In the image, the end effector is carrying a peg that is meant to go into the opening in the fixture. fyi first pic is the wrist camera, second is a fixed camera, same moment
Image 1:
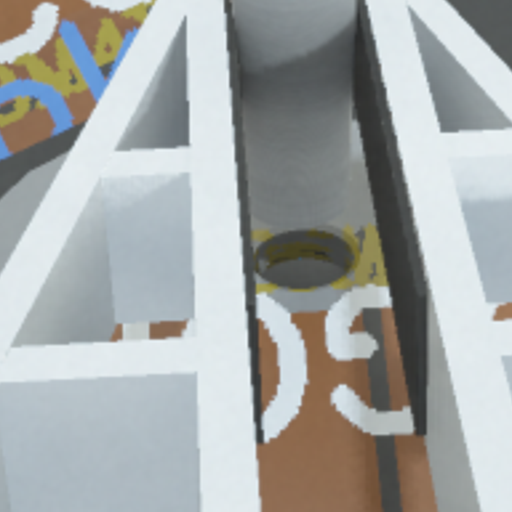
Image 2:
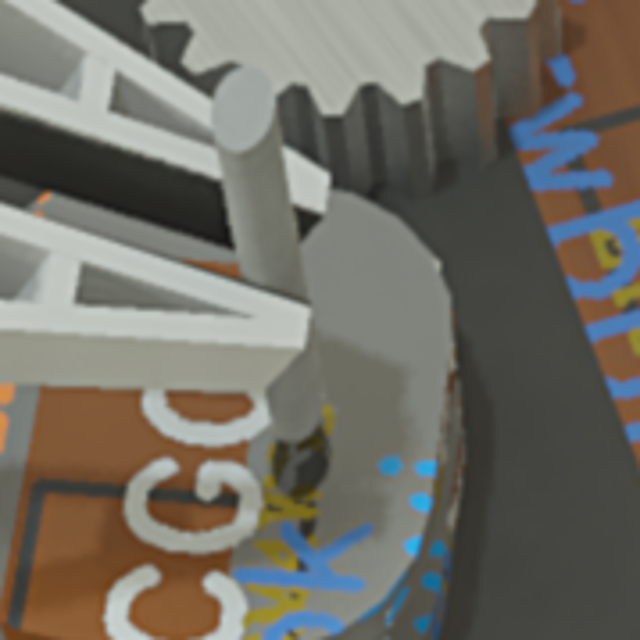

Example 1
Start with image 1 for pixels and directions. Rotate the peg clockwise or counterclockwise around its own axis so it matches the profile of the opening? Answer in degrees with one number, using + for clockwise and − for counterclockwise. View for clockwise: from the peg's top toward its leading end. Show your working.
Across its leading end, its midline runs from (246, 202) to (348, 196)
Matched to the opening, that would run from (246, 202) to (348, 196)
So it's rolled about 0°
Answer: 0
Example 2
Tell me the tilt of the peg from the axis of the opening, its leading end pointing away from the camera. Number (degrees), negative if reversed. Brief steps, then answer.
If it were straight, the peg would be seen about 27° from end-on
It's seen about 27° from end-on
Its top leans 27 - 27 = 0°
Answer: 0
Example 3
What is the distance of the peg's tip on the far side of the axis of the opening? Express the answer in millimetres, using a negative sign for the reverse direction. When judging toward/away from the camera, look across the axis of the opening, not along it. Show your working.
Image 1: leading end at (297, 199), opening at (303, 256)
Image 2: leading end at (296, 402), opening at (300, 456)
Let g be the gap along the axis, d the offset away from image 1's camera, and s the offset to the right in image 1
s ≈ -0.4 mm
In image 1 it looks 4.8 mm out along the axis: 0.42 g + 0.91 d = 4.8
In image 2 it looks 5.2 mm out along the axis: 0.48 g - 0.31 d - 0.82 s = 5.2
Solving: g = 10.4 mm, d = 0.5 mm
Answer: 0.5
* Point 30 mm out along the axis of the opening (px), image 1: (300, 88)
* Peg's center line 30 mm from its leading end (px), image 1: (294, 8)
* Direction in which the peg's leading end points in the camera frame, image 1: [0.06, 0.55, 0.84]
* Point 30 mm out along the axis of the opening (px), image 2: (271, 303)
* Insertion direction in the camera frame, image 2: [0.07, 0.45, 0.89]
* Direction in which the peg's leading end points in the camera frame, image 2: [0.07, 0.45, 0.89]
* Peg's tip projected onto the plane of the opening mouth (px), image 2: (305, 453)
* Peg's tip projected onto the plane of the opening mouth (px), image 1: (298, 251)
